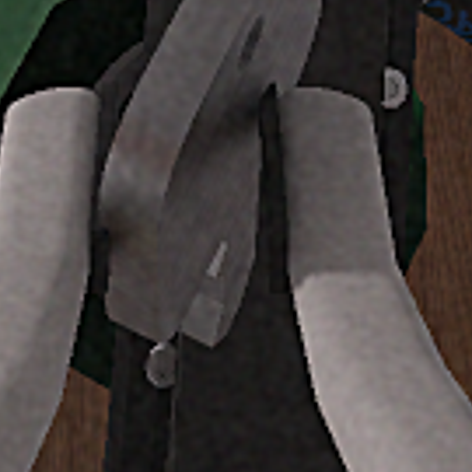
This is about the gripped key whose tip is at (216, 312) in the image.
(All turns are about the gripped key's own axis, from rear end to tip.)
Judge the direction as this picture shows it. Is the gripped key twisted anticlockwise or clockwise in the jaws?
Clockwise

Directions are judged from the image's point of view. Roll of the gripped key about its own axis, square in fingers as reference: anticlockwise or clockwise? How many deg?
Clockwise, 26 degrees

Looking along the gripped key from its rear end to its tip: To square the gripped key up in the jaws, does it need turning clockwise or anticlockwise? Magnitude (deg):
Anticlockwise, 26 degrees

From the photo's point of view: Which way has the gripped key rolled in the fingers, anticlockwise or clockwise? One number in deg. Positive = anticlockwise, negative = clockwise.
-26
